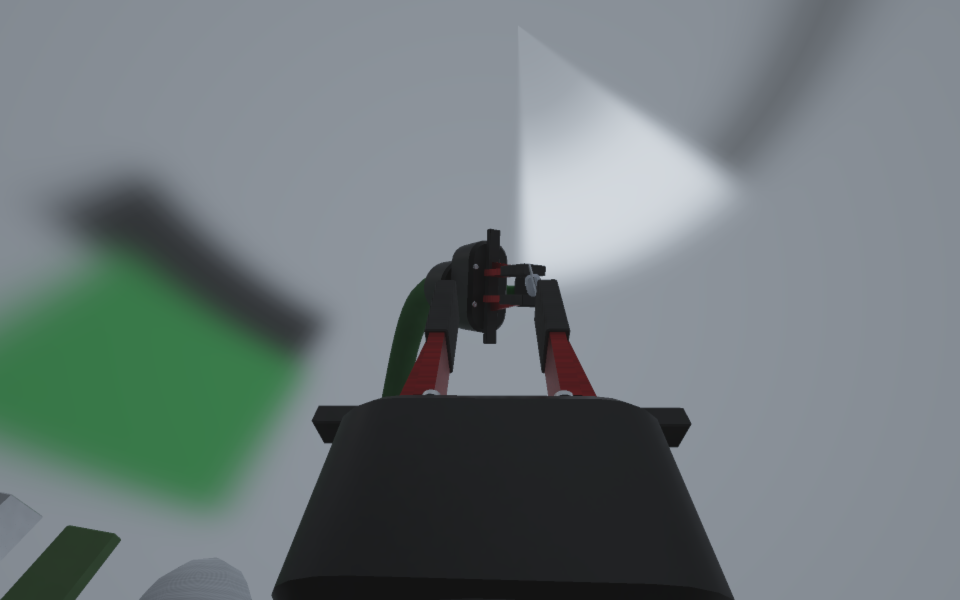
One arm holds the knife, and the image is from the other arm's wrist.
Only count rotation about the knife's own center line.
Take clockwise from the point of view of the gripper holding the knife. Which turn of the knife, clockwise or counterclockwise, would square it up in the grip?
counterclockwise
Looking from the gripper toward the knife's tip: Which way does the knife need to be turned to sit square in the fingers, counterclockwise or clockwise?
counterclockwise
